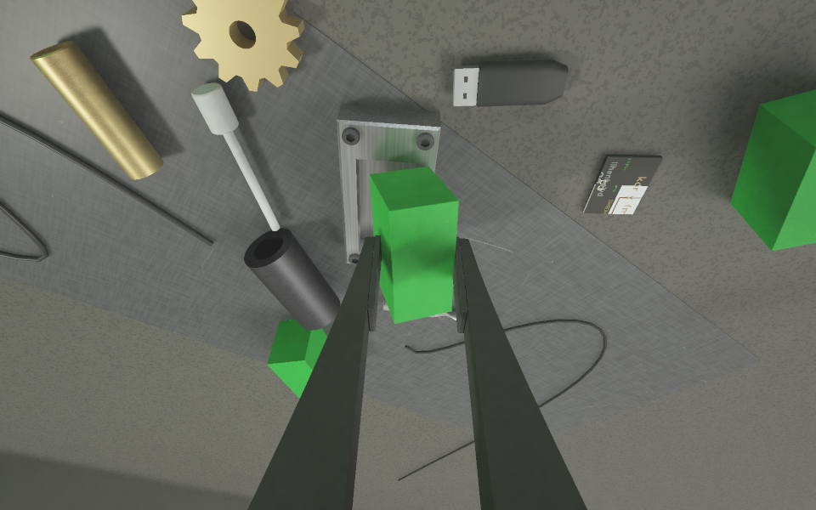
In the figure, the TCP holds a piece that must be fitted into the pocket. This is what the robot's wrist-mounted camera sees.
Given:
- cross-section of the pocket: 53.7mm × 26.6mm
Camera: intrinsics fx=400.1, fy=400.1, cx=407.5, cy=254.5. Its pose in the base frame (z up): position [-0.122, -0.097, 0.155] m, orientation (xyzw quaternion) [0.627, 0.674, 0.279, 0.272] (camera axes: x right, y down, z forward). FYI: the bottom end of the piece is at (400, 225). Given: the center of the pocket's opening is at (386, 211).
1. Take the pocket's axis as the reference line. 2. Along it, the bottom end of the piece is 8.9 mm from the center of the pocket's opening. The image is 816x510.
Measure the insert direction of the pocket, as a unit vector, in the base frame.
[0.00, 0.00, -1.00]

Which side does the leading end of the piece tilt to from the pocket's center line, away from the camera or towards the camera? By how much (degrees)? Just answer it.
13° away

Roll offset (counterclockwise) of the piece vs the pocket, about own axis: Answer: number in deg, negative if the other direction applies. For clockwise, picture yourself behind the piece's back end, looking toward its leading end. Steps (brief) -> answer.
Across its leading end, its midline runs from (373, 230) to (427, 221)
Matched to the pocket, that would run from (373, 228) to (427, 222)
So it's rolled about 3° counterclockwise
=> +3

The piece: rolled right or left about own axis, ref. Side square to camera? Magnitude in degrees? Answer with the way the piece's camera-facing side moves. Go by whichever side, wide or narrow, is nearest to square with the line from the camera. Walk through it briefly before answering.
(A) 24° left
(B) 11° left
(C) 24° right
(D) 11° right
Across its leading end, its midline runs from (373, 230) to (427, 221)
Square to the camera, that would run from (376, 239) to (425, 211)
So it's rolled about 24° right
=> C

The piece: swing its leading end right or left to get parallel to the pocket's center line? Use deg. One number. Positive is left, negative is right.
-17

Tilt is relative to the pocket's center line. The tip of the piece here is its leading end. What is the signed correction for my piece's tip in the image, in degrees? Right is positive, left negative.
17°

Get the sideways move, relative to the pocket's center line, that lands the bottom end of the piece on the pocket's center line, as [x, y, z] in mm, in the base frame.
[0.1, -6.9, 0.0]

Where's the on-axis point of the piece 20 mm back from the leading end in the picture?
(414, 249)

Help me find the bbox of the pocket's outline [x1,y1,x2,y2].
[355, 159, 420, 254]

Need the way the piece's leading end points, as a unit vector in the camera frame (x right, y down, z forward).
[-0.29, -0.54, 0.79]

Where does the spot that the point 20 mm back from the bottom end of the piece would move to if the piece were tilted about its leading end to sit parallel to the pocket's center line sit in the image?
(399, 258)

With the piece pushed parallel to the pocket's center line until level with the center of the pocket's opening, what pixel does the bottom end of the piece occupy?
(401, 212)
